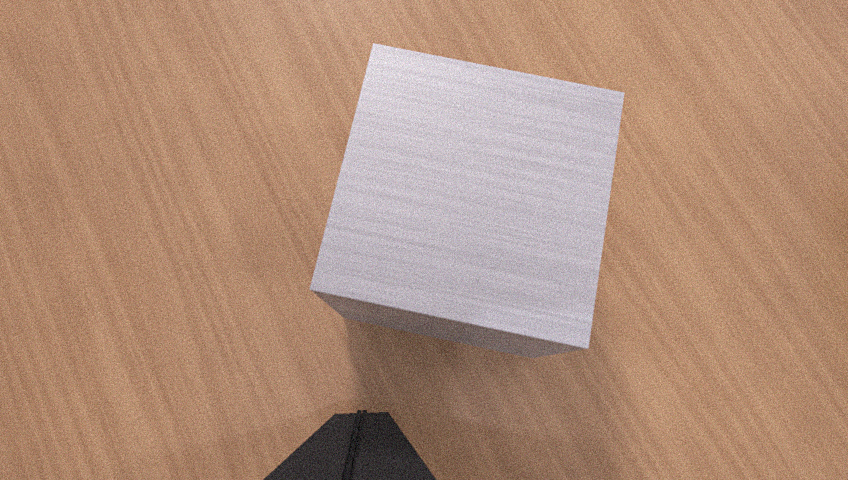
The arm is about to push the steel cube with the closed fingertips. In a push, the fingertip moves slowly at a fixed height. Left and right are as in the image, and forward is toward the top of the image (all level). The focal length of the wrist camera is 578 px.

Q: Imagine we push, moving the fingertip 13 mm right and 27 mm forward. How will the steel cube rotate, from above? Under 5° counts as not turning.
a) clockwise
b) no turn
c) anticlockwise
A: b

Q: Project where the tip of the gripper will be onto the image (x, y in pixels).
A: (430, 291)

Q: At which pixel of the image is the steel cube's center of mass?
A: (463, 221)

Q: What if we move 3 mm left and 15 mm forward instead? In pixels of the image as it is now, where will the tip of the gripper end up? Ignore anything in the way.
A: (348, 353)

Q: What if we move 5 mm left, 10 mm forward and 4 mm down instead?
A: (342, 379)

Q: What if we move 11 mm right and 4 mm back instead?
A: (424, 453)
